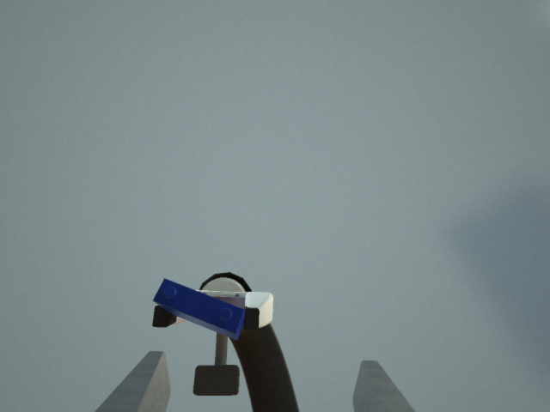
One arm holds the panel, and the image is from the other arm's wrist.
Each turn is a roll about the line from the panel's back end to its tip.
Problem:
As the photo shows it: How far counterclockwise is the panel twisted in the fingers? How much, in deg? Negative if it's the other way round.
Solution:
-19
